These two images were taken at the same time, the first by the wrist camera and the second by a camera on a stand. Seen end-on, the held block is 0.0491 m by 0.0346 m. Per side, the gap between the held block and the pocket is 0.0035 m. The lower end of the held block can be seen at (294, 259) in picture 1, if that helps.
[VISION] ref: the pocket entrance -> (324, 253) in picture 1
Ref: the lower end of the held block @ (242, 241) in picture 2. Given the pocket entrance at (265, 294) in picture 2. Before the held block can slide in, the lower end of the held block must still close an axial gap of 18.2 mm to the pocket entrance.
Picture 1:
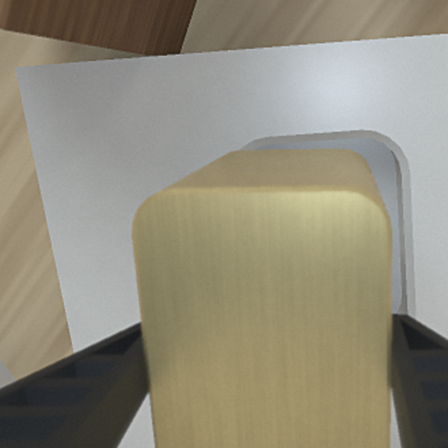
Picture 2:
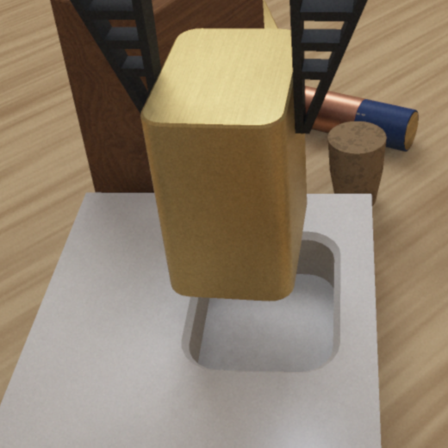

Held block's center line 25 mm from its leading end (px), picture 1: (285, 293)
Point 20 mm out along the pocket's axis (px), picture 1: (322, 275)
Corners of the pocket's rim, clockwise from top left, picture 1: (229, 148), (400, 135), (410, 349), (255, 359)
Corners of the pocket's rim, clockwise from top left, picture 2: (209, 234), (334, 235), (332, 368), (183, 364)
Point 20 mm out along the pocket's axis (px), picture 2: (261, 245)
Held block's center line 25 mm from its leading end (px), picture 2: (235, 172)
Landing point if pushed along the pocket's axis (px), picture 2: (246, 285)
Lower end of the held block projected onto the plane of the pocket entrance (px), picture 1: (299, 240)
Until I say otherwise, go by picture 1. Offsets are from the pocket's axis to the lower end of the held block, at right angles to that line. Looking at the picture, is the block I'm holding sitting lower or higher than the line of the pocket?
higher
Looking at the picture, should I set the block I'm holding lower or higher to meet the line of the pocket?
lower
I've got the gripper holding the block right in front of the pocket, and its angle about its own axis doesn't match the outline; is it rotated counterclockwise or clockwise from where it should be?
It's rotated 3° clockwise from where it should be.
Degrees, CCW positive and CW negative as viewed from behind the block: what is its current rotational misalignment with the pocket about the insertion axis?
-3°
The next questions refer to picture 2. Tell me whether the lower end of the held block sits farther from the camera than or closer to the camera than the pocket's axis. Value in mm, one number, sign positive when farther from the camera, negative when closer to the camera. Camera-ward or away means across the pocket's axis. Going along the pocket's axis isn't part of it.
5
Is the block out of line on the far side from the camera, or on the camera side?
On the far side from the camera, 5 mm.
